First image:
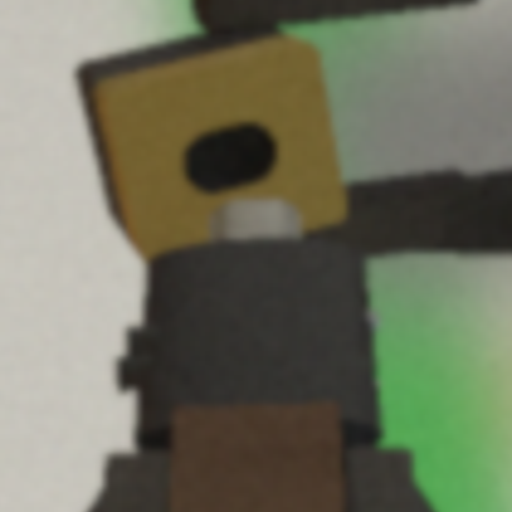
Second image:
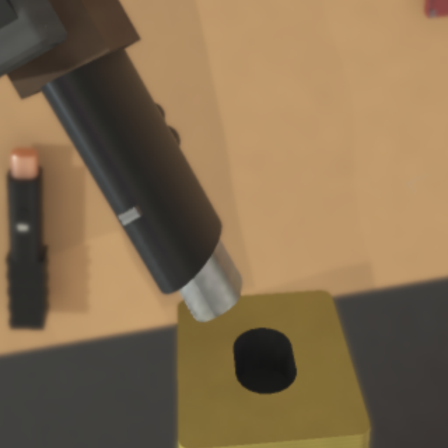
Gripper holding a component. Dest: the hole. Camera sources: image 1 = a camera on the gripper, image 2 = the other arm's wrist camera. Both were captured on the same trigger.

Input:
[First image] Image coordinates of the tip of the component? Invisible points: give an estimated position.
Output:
(254, 219)
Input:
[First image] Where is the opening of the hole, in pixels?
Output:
(230, 158)
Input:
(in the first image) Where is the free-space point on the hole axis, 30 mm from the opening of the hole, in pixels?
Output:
(307, 219)
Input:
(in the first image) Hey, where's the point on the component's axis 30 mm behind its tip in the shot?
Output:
(258, 444)
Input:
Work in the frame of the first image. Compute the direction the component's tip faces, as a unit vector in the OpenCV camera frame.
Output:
[-0.01, -0.81, 0.59]
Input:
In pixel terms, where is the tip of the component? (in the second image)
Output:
(220, 300)
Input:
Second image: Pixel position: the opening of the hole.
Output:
(264, 359)
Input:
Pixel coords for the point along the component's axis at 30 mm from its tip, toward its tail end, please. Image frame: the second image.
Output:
(83, 62)
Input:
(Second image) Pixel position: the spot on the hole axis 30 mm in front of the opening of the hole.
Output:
(265, 122)
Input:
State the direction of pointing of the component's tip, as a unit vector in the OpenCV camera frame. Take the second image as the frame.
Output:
[0.48, 0.87, 0.09]
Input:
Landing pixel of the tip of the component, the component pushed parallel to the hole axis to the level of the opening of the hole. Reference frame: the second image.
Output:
(222, 359)
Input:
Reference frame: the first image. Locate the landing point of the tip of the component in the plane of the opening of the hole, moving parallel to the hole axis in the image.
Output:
(235, 202)
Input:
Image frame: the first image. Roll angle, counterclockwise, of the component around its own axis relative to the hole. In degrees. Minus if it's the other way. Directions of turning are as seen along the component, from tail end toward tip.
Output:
-5.1
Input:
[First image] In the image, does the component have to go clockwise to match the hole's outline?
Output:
No.
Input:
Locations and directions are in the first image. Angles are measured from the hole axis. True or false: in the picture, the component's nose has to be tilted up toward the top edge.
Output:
False
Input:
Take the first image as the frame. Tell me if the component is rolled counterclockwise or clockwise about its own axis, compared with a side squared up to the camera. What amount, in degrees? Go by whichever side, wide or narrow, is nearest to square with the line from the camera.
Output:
counterclockwise, 1.8°
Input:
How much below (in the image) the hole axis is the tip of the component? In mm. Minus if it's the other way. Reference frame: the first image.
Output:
5
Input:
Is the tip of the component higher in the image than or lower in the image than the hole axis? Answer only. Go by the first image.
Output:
lower
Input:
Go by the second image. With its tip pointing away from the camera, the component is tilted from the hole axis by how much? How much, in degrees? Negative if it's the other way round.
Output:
-17.5
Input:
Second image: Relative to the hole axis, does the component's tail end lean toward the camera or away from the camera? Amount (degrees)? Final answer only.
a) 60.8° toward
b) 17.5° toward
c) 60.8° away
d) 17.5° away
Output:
d
